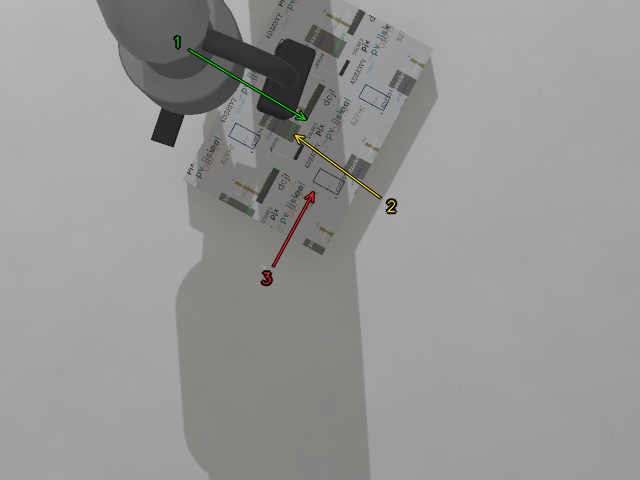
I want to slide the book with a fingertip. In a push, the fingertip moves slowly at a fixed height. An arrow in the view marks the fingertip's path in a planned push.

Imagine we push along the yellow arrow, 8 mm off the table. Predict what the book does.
It slides, and turns clockwise by about 10° (seen from above).
